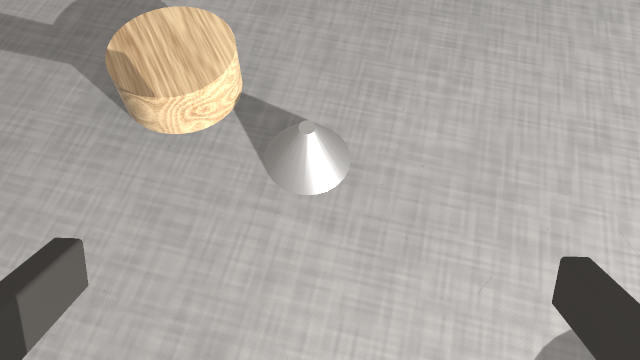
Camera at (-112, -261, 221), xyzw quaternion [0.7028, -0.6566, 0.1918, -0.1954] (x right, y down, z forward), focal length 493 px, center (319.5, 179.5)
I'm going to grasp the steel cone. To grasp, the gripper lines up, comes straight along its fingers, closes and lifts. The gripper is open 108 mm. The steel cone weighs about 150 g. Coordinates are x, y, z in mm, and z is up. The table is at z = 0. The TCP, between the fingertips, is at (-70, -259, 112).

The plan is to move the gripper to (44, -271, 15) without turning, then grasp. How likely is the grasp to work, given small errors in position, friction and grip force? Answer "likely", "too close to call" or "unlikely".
too close to call

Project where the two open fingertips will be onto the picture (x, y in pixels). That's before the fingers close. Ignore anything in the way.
(250, 131) and (457, 138)
